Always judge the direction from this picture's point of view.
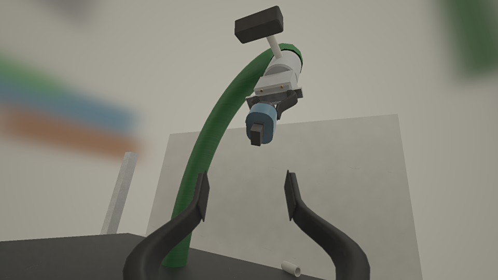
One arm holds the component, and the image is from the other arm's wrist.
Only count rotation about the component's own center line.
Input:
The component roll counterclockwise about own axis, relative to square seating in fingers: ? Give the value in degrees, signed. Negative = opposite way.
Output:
-18
